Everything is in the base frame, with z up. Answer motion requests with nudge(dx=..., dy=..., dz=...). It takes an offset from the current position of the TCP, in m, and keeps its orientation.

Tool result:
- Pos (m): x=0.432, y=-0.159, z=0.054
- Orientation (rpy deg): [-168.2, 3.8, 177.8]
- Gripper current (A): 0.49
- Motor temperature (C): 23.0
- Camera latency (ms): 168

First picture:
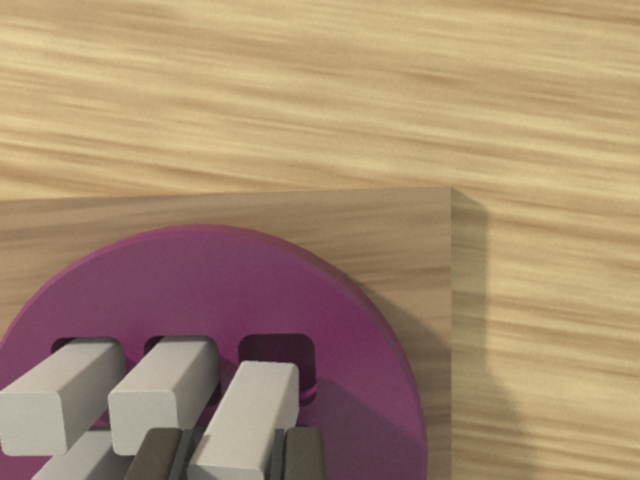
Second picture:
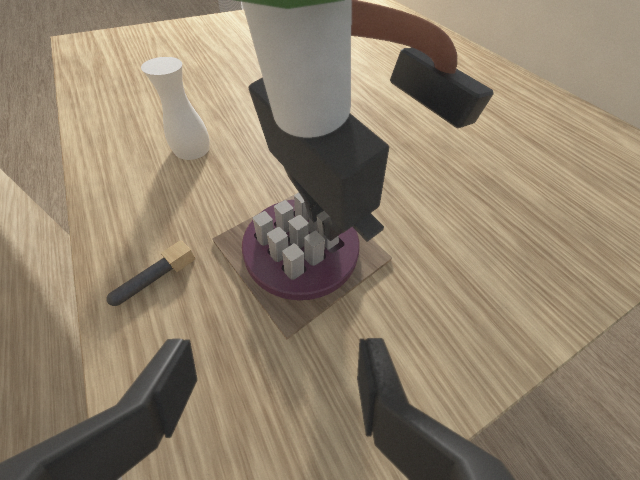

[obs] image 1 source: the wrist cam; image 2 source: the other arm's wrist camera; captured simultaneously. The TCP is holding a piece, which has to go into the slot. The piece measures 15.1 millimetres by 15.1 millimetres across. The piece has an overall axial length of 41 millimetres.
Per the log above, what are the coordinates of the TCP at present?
x=0.432, y=-0.159, z=0.054
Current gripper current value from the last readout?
0.49 A
